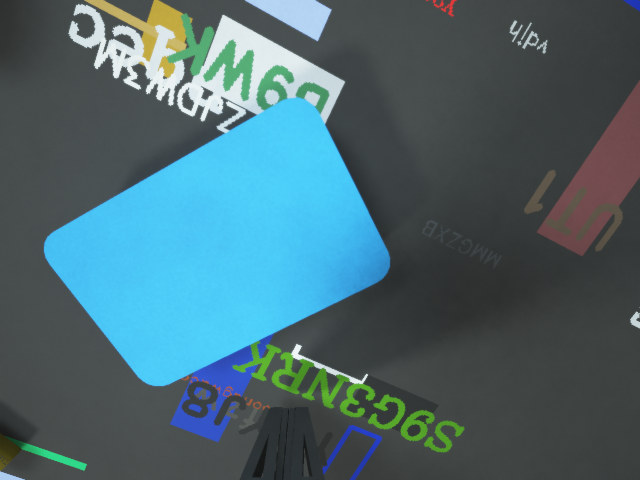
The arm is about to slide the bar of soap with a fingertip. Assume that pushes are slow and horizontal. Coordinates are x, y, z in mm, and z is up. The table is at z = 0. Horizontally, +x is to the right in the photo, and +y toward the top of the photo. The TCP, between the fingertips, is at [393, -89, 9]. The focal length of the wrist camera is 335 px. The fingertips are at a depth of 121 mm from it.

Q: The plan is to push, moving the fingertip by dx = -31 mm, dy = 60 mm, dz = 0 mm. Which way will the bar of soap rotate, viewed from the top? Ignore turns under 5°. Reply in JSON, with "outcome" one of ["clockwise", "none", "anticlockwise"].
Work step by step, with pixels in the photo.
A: The push goes from [289, 412] to [187, 255].
In the photo, it goes mostly up.
The center of mass is at [230, 245].
The push's line passes left of the center of mass.
Pushing up, left of the center of mass, turns it clockwise.
Answer: {"outcome": "clockwise"}
